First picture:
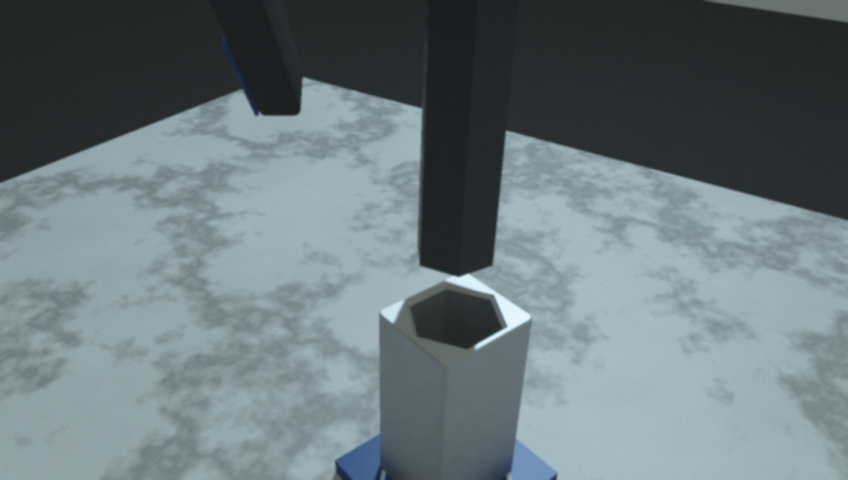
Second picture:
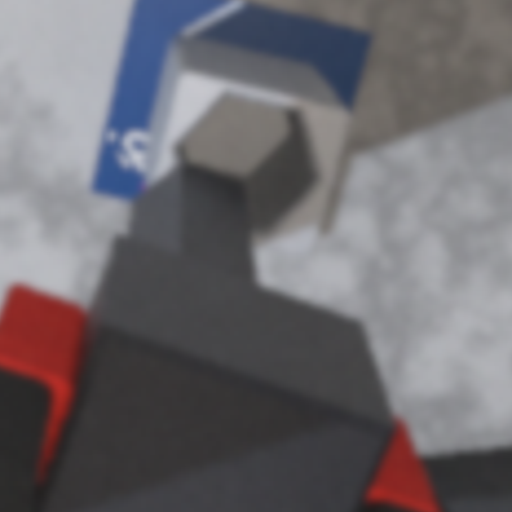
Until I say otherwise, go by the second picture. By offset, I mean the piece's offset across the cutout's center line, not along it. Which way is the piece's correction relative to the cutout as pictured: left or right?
Right

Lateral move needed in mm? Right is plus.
8.3 mm

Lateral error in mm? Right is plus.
-8.3 mm

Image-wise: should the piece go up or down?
Up

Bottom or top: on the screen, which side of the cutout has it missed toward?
bottom

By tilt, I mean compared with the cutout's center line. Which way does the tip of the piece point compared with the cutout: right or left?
Right

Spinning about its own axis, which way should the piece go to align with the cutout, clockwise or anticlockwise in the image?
It should go anticlockwise.

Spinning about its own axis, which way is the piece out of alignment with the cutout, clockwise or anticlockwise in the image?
It's out clockwise.
